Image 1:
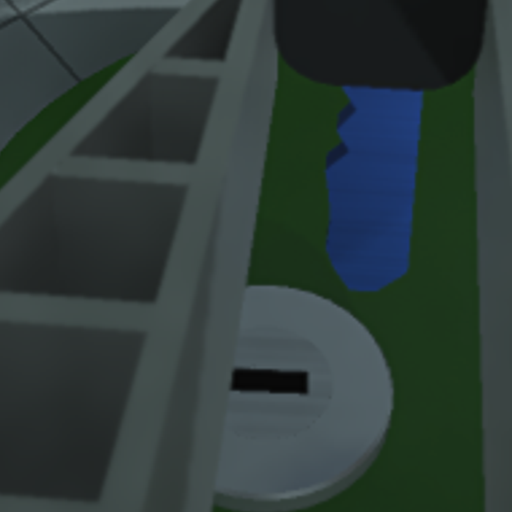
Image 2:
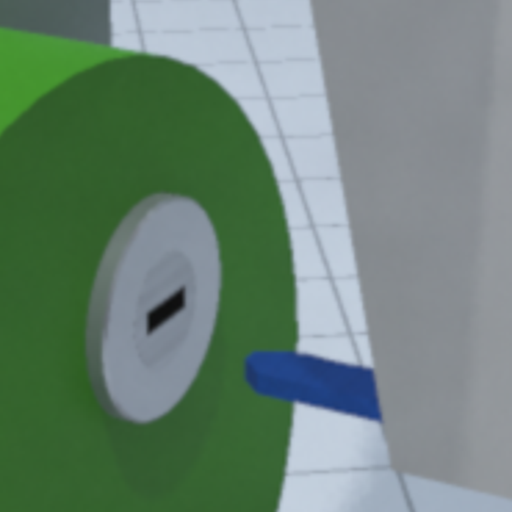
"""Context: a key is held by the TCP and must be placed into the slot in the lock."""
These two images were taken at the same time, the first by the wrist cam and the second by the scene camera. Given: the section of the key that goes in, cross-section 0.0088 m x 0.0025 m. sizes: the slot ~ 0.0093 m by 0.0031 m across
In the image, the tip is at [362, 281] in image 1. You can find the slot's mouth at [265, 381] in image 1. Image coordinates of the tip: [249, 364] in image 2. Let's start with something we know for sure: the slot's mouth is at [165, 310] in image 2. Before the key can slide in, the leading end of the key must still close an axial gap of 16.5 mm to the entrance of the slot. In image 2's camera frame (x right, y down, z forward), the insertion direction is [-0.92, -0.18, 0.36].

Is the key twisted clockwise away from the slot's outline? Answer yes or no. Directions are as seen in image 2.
Yes

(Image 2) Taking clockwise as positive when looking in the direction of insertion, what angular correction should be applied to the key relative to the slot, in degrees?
-4°

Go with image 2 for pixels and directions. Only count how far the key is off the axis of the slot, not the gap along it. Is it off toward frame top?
No

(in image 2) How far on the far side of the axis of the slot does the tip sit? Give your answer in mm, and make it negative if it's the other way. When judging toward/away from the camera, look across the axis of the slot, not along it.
-8.3

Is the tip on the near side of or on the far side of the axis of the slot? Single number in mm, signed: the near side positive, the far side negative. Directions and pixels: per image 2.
8.3

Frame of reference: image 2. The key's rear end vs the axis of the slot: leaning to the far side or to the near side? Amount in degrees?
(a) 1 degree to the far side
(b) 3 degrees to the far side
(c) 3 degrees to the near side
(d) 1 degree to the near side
b

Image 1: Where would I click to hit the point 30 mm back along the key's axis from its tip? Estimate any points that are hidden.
[377, 41]

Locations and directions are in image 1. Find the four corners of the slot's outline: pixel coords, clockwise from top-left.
[224, 367], [308, 371], [308, 394], [222, 390]

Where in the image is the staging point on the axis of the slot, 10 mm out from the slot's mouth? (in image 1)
[269, 318]

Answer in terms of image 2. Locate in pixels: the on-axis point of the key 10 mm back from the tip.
[328, 382]

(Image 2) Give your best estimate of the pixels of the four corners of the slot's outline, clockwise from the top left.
[145, 313], [184, 284], [185, 307], [146, 336]

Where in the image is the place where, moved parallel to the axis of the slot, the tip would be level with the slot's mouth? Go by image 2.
[126, 337]

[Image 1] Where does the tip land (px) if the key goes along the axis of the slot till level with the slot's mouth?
[350, 387]

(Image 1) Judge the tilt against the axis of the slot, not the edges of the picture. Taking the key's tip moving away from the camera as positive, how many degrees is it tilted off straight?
-2°

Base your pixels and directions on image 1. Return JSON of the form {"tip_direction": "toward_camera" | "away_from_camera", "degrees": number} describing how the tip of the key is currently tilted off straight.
{"tip_direction": "toward_camera", "degrees": 2}
